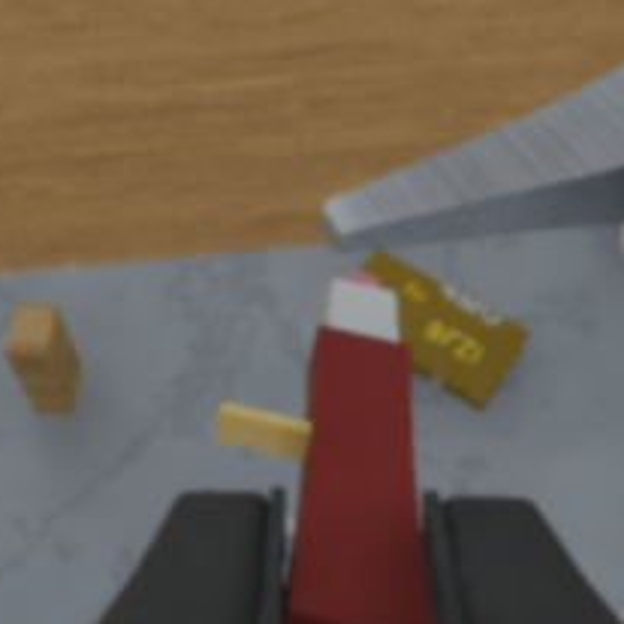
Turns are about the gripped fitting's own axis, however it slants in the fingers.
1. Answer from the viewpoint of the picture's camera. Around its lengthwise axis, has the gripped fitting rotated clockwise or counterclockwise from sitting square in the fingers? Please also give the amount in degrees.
12° clockwise

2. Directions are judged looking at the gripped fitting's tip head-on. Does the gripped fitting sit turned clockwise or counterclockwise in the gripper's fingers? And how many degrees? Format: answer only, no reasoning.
12° counterclockwise

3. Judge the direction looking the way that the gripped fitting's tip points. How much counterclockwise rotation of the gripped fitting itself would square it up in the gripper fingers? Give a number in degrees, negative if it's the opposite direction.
12
